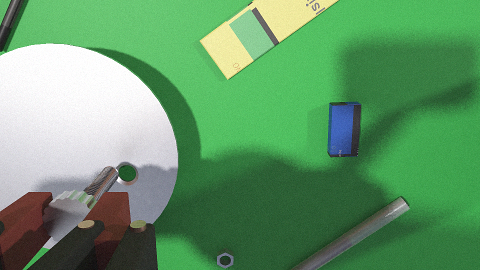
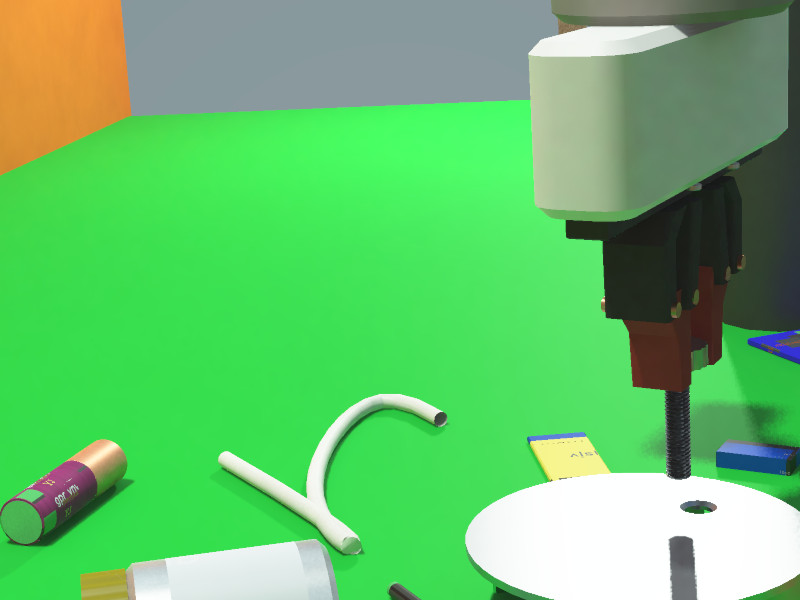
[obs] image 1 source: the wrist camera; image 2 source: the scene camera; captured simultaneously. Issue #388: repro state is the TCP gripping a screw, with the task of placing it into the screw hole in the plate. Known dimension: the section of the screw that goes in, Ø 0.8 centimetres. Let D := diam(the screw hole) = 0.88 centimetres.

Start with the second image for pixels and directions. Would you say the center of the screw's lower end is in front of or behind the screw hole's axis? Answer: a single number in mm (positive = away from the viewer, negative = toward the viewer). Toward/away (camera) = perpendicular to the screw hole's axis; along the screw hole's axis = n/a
-2
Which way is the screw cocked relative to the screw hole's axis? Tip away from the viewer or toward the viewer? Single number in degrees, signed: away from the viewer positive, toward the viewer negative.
1
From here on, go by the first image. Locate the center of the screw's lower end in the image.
[110, 173]
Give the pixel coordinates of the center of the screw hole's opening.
[126, 174]
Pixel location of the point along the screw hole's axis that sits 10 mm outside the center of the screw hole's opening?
[120, 183]
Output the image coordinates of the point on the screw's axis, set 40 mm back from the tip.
[73, 218]
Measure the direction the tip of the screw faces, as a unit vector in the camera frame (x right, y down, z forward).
[0.00, -0.29, 0.96]
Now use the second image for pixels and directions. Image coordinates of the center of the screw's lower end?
[678, 475]
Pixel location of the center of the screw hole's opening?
[698, 507]
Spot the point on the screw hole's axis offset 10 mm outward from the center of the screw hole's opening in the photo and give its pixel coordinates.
[698, 477]
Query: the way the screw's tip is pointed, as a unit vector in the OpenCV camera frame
[0.06, 0.97, 0.25]
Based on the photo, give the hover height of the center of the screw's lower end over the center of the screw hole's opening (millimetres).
11 mm
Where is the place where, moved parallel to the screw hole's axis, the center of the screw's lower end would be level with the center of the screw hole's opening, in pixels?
[678, 508]
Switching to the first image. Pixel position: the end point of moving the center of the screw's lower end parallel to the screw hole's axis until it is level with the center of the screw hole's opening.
[117, 164]
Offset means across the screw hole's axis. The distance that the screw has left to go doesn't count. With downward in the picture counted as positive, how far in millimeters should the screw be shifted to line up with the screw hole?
+5 mm
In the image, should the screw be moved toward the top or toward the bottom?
Bottom
